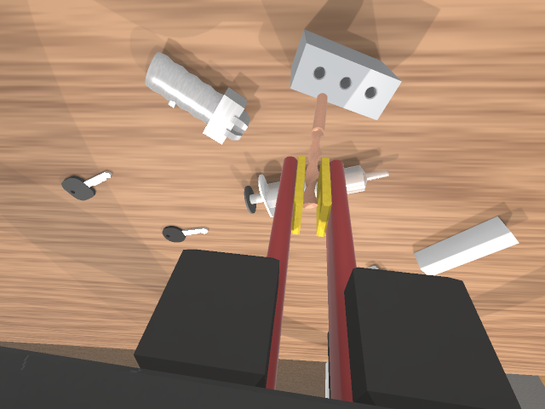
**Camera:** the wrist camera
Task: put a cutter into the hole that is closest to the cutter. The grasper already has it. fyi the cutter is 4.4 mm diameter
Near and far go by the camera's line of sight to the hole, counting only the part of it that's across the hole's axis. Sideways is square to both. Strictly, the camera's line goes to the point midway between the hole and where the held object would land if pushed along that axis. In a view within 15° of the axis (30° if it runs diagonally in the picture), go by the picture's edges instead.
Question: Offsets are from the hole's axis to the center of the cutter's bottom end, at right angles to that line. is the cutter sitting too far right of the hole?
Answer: no
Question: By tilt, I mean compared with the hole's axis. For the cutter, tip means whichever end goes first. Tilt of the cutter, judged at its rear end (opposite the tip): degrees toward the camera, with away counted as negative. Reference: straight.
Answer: -2.0°
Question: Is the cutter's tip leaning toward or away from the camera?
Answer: It's leaning toward the camera.
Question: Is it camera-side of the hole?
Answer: No.
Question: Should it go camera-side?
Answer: Yes.
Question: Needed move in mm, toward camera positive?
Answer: 2.8 mm
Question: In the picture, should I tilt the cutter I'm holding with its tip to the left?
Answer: Yes
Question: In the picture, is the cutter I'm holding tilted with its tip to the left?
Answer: No
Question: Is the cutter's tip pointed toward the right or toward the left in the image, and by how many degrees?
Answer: Toward the right, 8.2°
